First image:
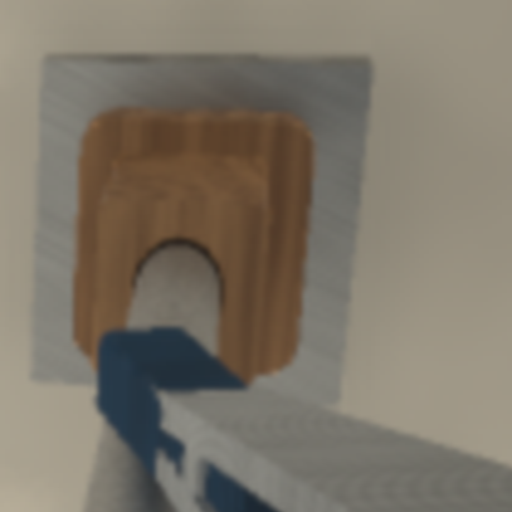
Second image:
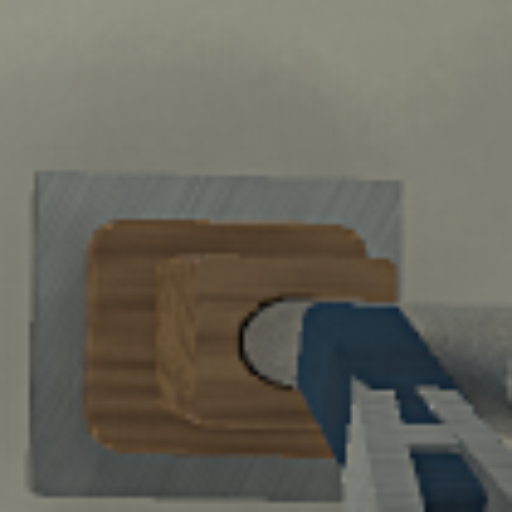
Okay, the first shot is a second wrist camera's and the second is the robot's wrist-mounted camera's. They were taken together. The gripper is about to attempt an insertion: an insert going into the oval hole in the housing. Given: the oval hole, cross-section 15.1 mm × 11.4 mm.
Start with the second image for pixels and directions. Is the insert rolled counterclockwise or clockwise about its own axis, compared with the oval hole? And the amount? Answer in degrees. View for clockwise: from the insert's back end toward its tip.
0 degrees

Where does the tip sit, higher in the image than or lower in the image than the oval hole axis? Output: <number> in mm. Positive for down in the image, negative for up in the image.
0
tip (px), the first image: (176, 296)
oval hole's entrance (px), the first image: (177, 293)
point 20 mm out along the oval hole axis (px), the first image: (170, 340)
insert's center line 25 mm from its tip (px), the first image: (167, 358)
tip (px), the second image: (301, 342)
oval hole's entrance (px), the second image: (297, 342)
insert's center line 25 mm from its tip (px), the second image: (359, 350)
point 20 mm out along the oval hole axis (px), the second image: (342, 348)
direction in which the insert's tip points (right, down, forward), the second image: [-0.03, 0.09, 1.00]
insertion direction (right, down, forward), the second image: [-0.03, 0.09, 1.00]
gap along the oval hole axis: 2 mm
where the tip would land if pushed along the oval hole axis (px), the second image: (297, 342)
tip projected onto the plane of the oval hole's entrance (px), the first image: (177, 293)
